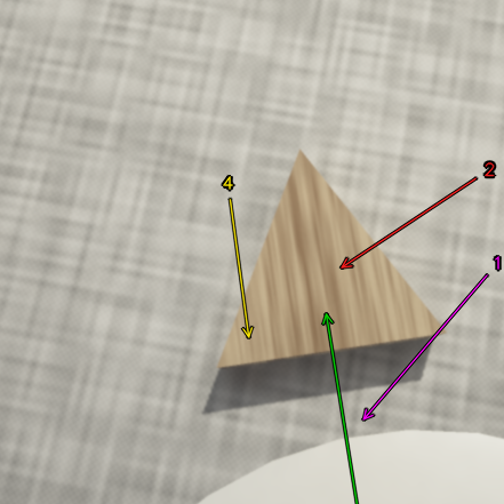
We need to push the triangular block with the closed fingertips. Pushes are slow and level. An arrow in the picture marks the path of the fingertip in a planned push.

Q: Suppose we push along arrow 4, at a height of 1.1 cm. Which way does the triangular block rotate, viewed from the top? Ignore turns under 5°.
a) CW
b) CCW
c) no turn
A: b
